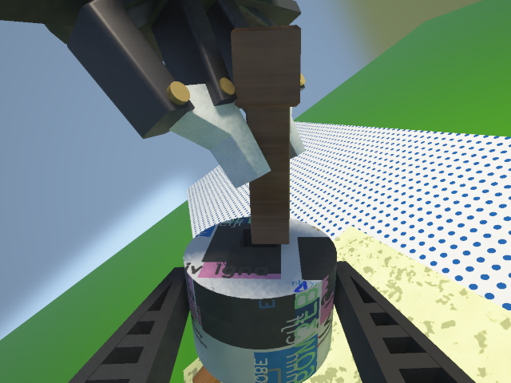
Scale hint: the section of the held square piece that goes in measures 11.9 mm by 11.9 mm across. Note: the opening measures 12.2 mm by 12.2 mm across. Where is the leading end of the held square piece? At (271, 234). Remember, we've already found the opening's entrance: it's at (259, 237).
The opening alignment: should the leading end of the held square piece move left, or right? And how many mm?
Left, 4 mm
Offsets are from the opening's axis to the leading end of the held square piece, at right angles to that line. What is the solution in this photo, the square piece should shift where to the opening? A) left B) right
A
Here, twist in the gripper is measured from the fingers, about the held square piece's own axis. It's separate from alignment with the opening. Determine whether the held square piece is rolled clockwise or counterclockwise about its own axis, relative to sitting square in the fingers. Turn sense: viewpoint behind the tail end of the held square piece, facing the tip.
Counterclockwise
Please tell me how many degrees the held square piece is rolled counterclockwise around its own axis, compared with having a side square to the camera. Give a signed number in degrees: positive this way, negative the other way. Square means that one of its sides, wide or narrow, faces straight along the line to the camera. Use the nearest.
-2
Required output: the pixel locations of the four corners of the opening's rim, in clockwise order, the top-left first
(243, 229), (277, 229), (277, 247), (238, 246)
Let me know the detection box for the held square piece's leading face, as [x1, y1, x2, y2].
[251, 226, 289, 244]
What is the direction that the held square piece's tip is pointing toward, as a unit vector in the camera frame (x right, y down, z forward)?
[0.03, 0.94, 0.33]
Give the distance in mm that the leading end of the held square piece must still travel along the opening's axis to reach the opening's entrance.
1 mm
